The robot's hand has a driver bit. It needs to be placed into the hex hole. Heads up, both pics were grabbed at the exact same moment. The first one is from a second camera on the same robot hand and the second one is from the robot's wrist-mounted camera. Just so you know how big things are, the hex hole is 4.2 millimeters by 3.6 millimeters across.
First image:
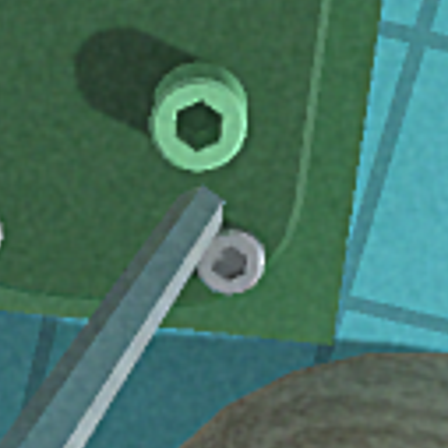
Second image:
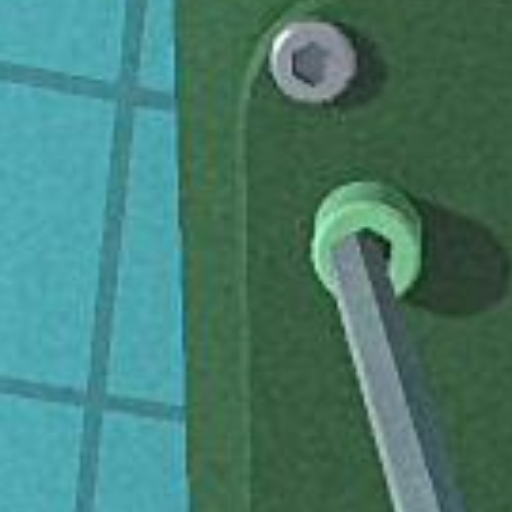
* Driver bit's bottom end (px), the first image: (200, 209)
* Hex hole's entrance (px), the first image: (197, 126)
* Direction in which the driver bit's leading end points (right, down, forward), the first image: [0.23, -0.34, 0.91]
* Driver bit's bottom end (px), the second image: (354, 257)
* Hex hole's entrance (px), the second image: (367, 256)
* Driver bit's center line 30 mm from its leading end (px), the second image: (421, 484)
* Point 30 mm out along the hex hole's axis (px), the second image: (362, 429)
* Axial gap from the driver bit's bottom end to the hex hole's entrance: 9.7 mm
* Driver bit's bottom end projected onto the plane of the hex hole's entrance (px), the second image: (356, 208)
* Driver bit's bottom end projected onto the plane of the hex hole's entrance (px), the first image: (203, 168)

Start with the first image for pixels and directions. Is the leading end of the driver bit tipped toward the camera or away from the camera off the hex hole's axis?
Away

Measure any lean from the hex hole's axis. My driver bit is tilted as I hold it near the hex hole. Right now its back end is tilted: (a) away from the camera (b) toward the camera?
b

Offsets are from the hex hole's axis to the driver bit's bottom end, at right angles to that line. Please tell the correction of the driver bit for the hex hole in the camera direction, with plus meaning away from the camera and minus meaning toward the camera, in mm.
-3.5 mm

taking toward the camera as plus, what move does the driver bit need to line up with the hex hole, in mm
+3.5 mm
